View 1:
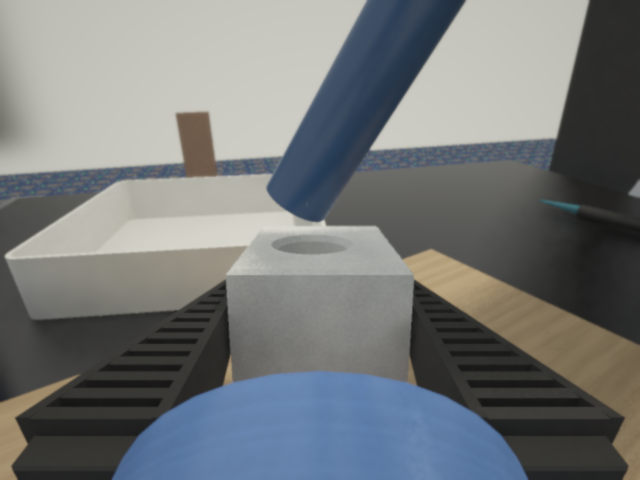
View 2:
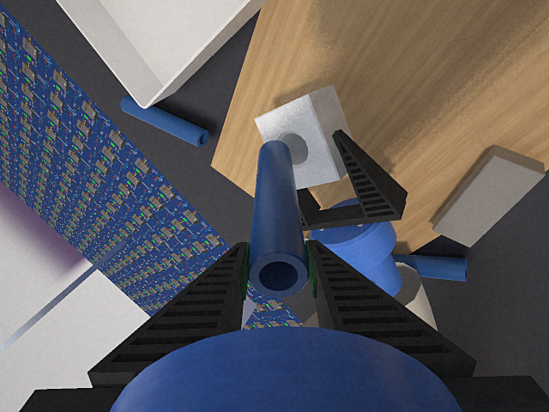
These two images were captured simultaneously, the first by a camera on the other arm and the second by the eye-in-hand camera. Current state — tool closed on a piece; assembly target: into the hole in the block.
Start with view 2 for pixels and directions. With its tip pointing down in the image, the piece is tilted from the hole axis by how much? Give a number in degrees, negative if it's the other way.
-19
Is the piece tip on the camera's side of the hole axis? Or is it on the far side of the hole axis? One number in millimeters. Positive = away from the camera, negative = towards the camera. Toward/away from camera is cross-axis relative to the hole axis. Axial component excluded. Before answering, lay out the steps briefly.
View 2: tip at (274, 155), hole at (292, 150)
View 1: tip at (296, 201), hole at (312, 243)
Let g be the gap along the axis, d the offset away from view 2's camera, and s the offset downward in view 2
s ≈ -3.0 mm
In view 2 it looks 11.7 mm out along the axis: 0.59 g + 0.81 d + 0.01 s = 11.7
In view 1 it looks 13.6 mm out along the axis: 0.97 g - 0.04 d - 0.23 s = 13.6
Solving: g = 13.5 mm, d = 4.6 mm
Answer: 4.6
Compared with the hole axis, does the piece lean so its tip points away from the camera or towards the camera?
away
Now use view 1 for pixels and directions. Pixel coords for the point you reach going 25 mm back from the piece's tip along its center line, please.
(336, 133)
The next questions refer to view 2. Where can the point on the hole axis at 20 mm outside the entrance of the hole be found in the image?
(276, 160)
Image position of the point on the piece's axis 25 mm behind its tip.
(275, 171)
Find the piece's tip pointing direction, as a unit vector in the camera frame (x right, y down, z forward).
[-0.01, -0.50, 0.87]
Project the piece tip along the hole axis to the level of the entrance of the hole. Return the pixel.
(285, 149)
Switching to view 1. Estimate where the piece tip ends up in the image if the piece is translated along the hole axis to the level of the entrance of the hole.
(297, 242)
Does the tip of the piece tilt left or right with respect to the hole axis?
left
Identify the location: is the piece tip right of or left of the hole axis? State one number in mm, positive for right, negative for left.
-5.0
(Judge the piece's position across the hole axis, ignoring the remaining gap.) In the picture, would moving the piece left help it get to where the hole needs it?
No
